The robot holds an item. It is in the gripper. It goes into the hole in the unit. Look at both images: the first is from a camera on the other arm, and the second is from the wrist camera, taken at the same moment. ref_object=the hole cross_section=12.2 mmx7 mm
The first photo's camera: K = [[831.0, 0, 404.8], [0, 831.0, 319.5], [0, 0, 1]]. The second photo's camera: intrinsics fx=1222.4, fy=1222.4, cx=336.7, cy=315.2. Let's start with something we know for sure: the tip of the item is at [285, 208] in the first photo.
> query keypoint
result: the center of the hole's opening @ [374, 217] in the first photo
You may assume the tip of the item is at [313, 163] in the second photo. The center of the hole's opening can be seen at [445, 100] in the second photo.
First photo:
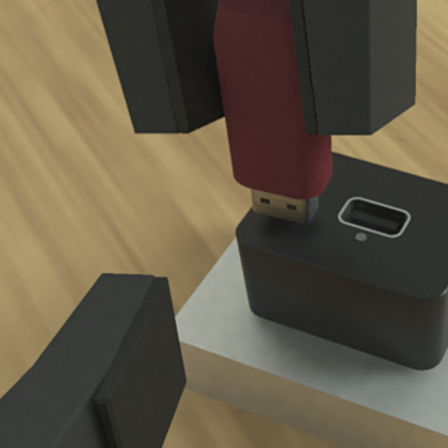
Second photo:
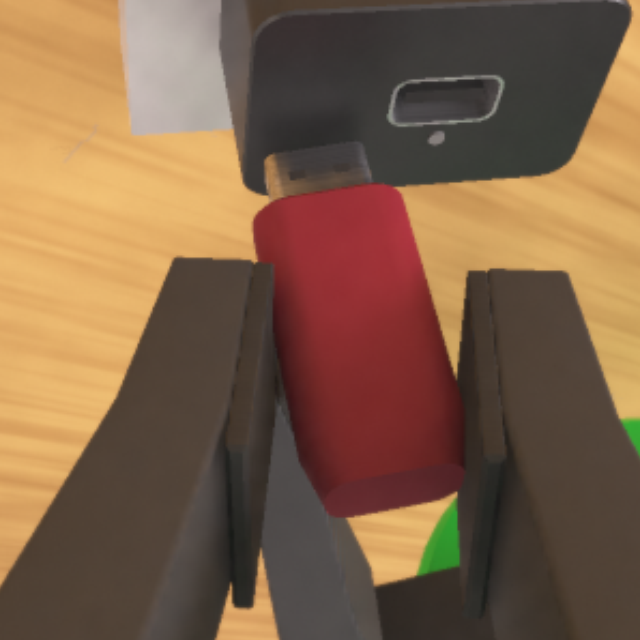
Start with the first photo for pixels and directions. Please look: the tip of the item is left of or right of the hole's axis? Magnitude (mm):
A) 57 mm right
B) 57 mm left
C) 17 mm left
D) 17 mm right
C

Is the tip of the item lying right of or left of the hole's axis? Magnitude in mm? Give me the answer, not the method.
Left, 17 mm

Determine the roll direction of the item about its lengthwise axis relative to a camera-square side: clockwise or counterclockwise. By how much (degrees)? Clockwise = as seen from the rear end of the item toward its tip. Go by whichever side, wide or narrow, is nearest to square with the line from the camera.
Clockwise, 24°

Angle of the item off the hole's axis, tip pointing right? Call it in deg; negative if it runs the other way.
-1

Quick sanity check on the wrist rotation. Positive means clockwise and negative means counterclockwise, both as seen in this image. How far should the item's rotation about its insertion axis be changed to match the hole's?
6°
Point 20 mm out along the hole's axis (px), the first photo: [373, 132]
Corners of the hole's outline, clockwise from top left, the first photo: [352, 197], [410, 214], [396, 237], [337, 219]
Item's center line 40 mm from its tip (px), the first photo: [269, 13]
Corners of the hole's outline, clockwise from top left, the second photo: [398, 83], [503, 76], [489, 117], [389, 124]
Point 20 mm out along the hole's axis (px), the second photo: [487, 241]
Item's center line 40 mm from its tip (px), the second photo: [390, 472]
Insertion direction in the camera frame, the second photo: [-0.18, -0.84, 0.51]
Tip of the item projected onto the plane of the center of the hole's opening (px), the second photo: [310, 147]
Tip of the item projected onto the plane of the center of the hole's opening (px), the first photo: [287, 217]
